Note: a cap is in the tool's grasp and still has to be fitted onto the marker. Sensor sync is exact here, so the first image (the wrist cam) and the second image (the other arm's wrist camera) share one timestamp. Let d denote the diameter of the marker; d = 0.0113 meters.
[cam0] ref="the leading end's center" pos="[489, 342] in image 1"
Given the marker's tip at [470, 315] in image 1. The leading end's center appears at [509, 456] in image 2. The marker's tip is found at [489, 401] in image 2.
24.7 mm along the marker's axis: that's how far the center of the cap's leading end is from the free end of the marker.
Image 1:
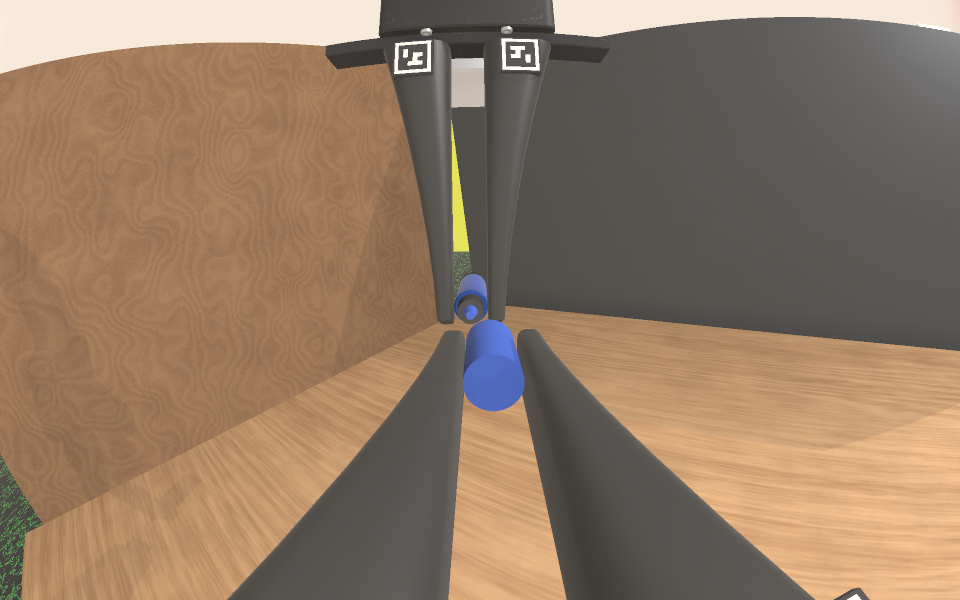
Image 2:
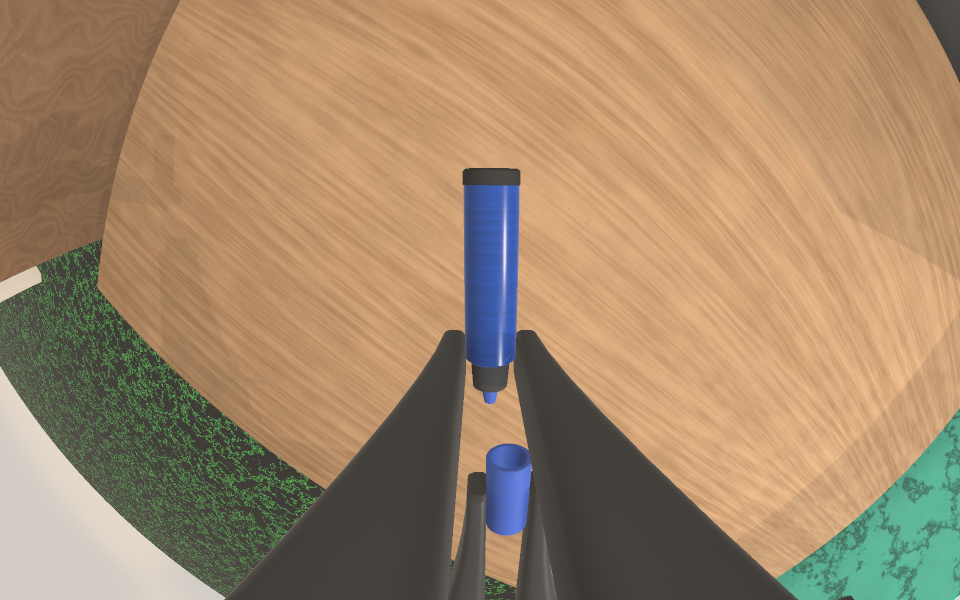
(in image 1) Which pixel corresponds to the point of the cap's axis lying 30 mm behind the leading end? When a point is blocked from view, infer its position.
[493, 378]
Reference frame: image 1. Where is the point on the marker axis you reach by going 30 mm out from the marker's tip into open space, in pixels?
[468, 338]
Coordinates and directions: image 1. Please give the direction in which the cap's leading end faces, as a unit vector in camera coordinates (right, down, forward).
[-0.01, -0.21, 0.98]
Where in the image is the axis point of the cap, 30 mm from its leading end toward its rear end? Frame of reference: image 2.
[506, 514]
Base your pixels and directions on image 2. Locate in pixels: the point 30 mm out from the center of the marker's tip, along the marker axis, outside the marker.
[488, 474]
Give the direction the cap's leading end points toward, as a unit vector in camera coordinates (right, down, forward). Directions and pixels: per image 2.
[-0.01, -0.95, -0.30]
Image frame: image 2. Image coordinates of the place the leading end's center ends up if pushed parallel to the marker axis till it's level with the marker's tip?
[511, 395]
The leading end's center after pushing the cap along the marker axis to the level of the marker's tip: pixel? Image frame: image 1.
[488, 322]
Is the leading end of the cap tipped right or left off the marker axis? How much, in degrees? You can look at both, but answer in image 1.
left, 0.3°
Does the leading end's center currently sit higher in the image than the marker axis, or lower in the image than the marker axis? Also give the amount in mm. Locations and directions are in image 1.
lower, 3.0 mm
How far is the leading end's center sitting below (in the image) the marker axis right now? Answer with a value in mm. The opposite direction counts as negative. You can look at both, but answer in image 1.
3.0
